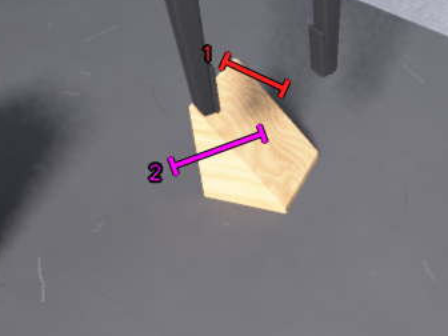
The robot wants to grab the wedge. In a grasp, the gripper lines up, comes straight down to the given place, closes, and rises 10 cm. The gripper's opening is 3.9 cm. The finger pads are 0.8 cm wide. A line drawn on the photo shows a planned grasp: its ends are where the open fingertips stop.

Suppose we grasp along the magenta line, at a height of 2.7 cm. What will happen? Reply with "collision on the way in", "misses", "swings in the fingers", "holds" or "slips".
slips
